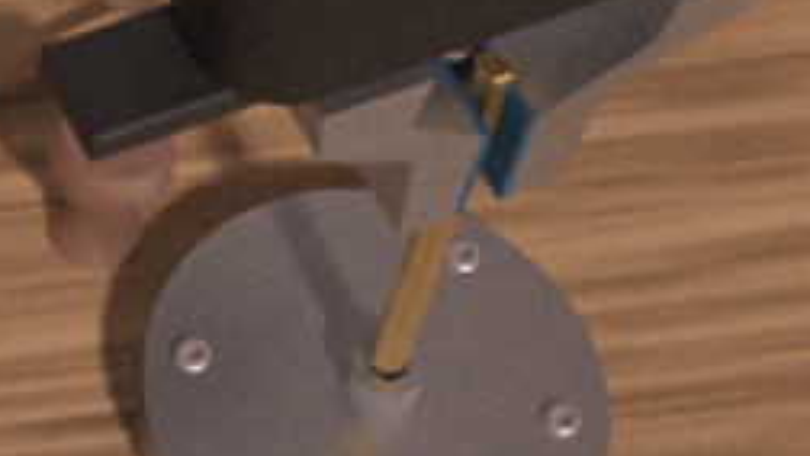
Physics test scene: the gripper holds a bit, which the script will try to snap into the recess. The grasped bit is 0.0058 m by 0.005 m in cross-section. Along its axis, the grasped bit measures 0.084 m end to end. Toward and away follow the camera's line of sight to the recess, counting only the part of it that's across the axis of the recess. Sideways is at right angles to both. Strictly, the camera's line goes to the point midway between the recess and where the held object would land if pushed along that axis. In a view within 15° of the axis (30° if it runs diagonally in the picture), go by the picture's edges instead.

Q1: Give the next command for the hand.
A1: It's lined up and straight, so push it straight in.
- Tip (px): (387, 359)
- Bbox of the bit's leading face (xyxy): [371, 343, 404, 375]
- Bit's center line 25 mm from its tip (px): (417, 278)
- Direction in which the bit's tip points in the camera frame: [-0.03, 0.60, 0.80]
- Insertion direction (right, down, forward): [-0.02, 0.60, 0.80]
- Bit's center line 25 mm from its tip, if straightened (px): (416, 278)
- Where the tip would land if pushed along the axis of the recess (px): (386, 362)
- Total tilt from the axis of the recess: 0°
